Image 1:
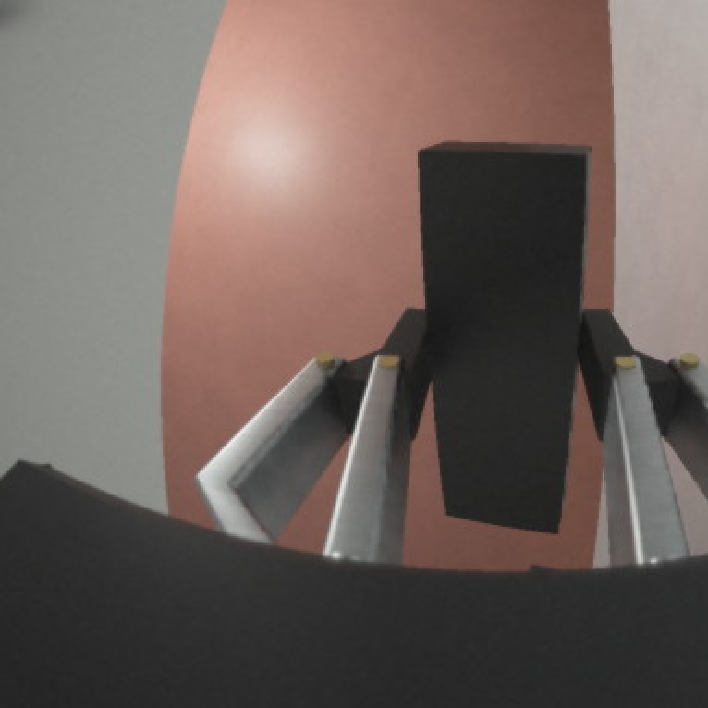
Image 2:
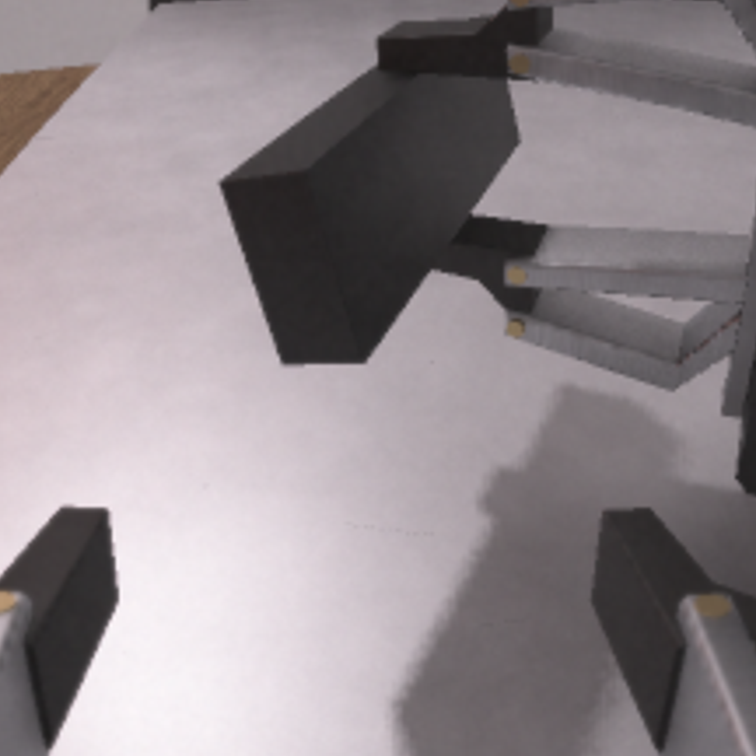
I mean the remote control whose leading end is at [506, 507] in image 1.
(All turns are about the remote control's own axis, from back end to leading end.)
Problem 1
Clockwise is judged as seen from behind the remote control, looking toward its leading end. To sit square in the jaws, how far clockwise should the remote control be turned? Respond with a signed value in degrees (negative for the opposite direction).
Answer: -12.4

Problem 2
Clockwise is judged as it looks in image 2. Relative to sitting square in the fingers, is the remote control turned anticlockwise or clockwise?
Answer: Anticlockwise

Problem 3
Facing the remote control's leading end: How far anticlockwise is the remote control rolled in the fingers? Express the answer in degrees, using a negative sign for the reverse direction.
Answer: +12.4

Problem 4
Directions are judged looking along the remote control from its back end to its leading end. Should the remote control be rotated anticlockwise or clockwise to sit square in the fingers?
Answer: Anticlockwise
